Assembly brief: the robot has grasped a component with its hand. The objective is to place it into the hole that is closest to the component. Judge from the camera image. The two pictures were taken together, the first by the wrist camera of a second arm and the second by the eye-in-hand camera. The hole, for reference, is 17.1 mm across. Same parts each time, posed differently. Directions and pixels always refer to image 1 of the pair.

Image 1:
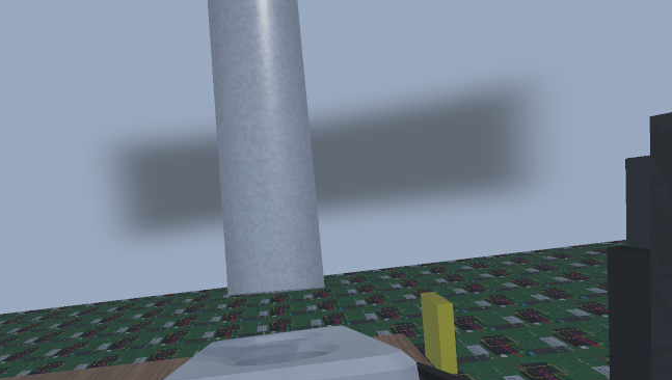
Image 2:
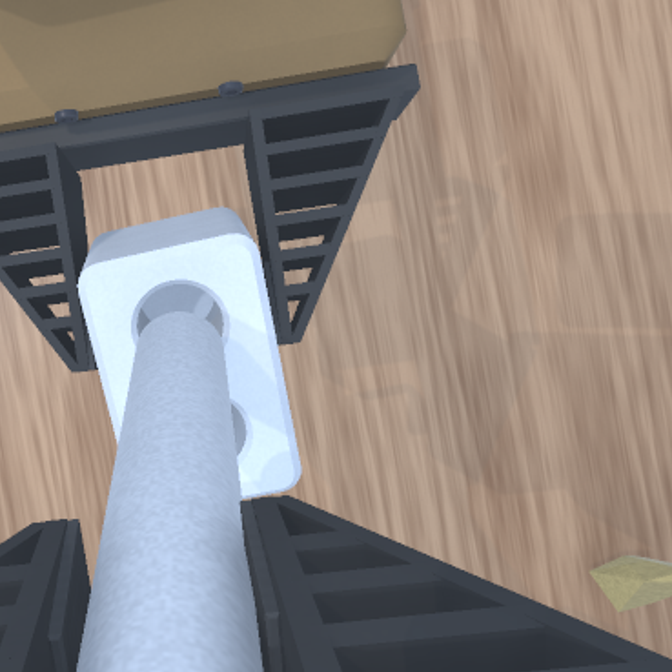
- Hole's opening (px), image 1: (279, 353)
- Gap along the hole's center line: 10.0 mm

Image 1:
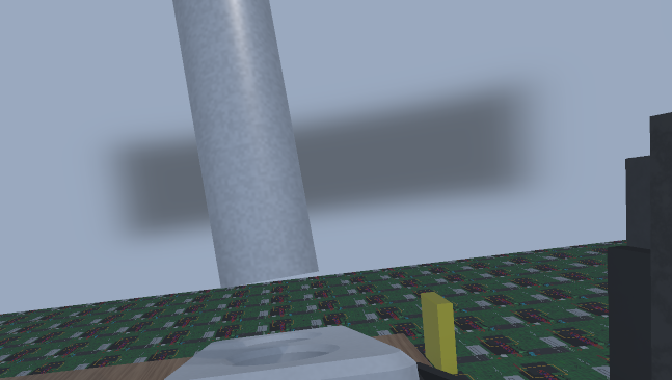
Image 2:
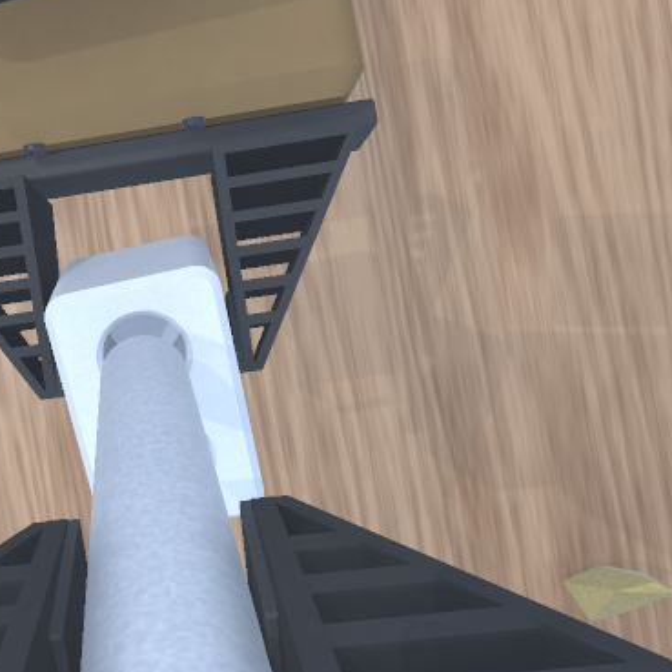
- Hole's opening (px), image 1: (279, 353)
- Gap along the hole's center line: 12.1 mm
